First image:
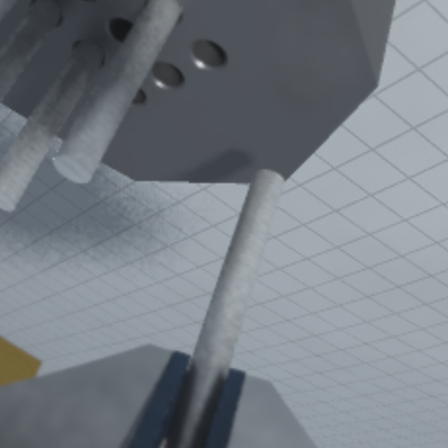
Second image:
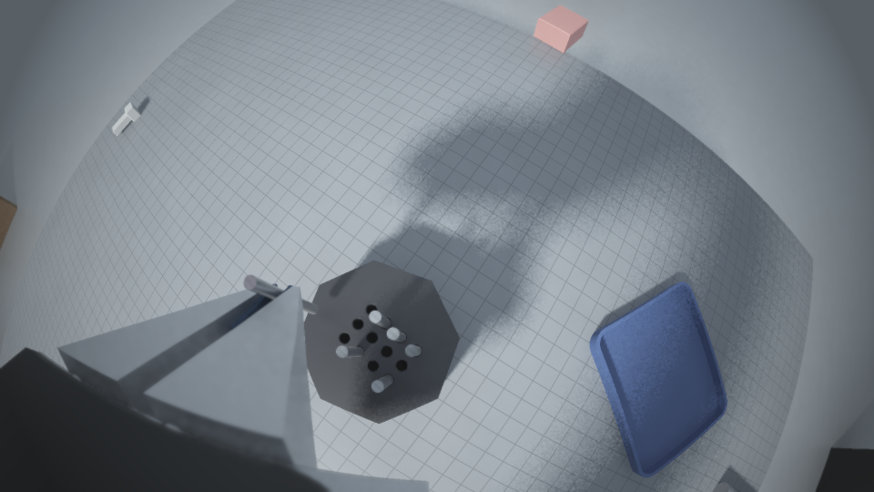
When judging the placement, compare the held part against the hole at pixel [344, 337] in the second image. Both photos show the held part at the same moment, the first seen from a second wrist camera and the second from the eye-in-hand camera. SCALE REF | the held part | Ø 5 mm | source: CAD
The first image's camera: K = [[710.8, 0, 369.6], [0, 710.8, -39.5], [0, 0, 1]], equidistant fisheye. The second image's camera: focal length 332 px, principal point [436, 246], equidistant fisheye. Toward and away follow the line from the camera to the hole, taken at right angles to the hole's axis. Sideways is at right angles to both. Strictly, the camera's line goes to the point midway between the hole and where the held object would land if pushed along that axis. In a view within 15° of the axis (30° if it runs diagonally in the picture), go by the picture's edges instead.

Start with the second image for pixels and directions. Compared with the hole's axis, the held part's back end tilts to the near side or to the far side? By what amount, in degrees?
0 degrees
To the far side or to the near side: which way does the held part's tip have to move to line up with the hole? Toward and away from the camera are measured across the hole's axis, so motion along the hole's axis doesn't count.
near side
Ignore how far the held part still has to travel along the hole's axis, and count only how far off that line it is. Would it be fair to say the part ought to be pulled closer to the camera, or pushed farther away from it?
pulled
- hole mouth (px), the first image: [208, 55]
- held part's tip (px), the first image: [268, 179]
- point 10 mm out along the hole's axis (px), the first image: [186, 101]
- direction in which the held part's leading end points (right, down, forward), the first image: [0.15, -0.56, 0.81]
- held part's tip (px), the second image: [313, 309]
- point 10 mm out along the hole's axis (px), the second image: [339, 337]
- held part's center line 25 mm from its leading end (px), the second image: [293, 301]
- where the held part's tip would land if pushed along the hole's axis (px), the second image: [320, 311]
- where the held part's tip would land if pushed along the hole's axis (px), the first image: [284, 132]
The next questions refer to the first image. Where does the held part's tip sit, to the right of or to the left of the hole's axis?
right
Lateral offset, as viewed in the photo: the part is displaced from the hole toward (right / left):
Right
